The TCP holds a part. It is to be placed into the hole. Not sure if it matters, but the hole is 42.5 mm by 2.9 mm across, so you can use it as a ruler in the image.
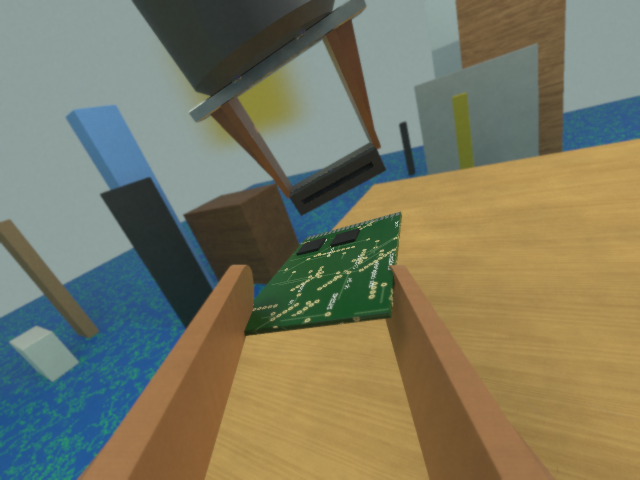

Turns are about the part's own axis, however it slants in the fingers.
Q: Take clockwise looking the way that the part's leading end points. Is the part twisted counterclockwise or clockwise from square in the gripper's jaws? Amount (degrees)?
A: 22° counterclockwise
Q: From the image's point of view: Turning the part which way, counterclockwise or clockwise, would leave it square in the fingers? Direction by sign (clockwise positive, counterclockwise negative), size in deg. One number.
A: +22
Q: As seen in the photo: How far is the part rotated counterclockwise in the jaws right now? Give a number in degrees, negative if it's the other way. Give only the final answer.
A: +22
